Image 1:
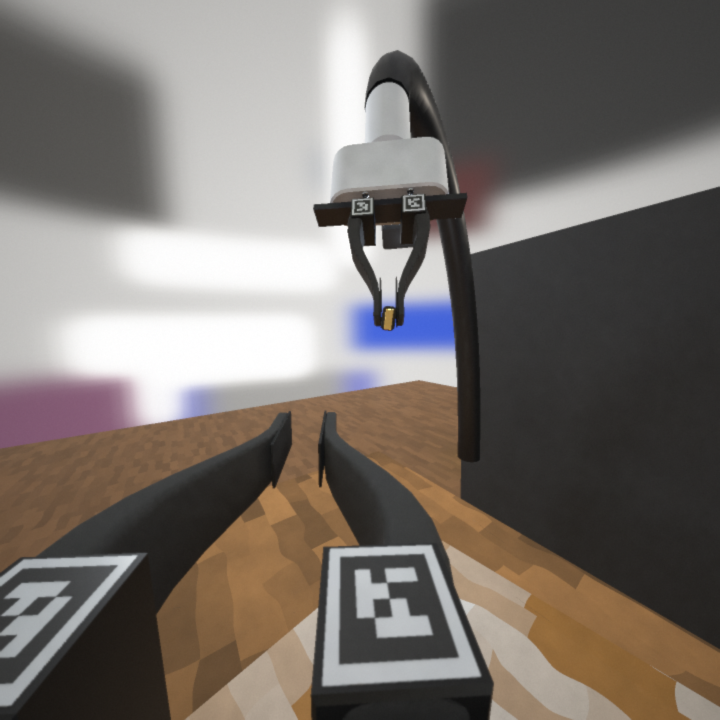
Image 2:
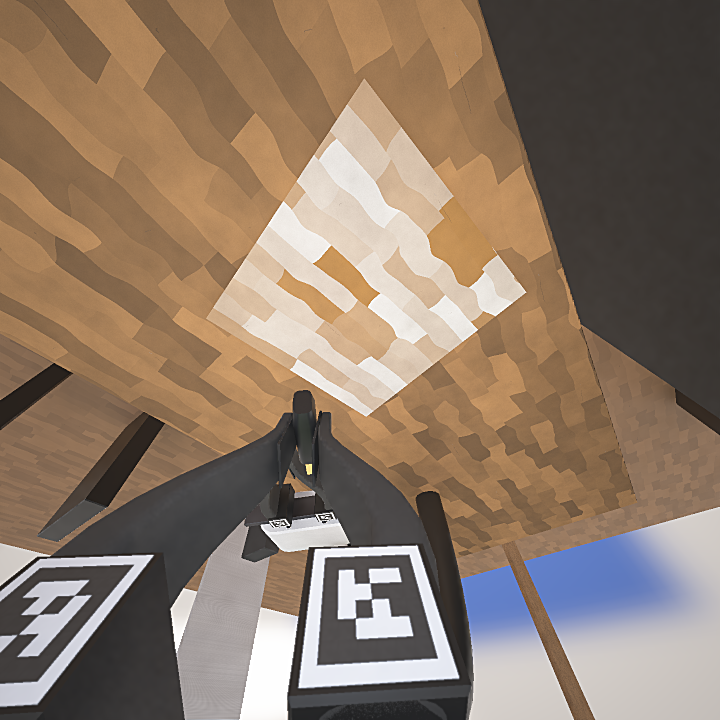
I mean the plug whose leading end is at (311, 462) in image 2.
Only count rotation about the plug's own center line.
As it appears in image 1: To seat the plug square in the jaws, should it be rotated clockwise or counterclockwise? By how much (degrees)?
7.6° counterclockwise
